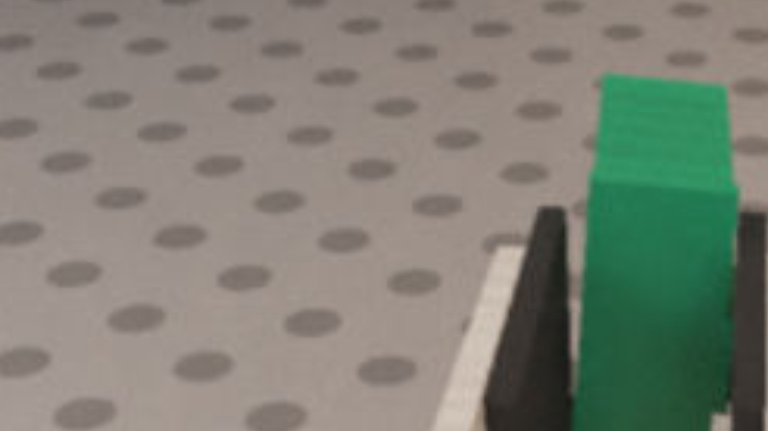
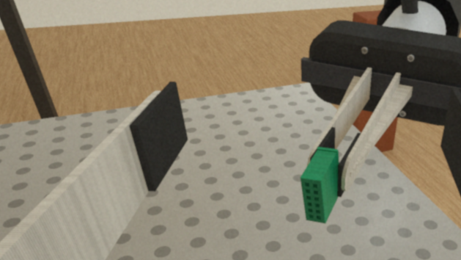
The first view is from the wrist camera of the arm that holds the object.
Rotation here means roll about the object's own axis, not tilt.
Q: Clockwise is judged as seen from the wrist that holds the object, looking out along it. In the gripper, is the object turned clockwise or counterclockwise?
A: Clockwise
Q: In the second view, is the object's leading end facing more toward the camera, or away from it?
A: Toward
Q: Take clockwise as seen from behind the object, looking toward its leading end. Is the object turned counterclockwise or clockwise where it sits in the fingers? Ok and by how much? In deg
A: Clockwise, 5°
